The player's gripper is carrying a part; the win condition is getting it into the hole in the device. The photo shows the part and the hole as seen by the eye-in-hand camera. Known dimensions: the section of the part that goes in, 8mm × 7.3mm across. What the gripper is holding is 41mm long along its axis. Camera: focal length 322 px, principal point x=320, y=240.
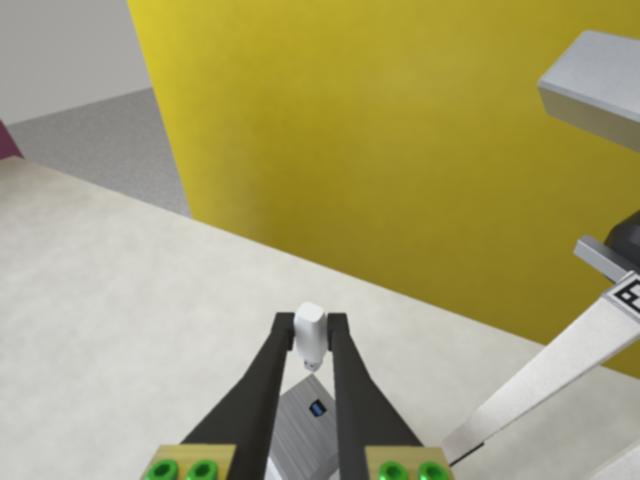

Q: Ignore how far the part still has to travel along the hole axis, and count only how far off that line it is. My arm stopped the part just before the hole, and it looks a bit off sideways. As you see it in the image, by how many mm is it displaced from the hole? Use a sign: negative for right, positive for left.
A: +1.9 mm
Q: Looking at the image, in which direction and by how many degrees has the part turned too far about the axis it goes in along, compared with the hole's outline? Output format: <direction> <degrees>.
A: counterclockwise 23
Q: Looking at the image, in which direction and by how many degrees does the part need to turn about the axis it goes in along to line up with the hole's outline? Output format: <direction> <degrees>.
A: clockwise 23
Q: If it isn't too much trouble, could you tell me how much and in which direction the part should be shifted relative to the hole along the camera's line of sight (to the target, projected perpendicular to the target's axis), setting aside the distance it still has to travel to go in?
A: 8.6 mm toward the camera
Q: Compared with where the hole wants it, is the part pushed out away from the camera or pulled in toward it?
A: Pushed out
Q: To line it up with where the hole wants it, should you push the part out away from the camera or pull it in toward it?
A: Pull in
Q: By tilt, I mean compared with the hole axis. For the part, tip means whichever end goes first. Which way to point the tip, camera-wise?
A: Away from the camera.
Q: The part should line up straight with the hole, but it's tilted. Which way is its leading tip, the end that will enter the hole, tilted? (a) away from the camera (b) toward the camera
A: b
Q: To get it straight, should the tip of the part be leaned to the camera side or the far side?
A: Lean it 2° to the far side.
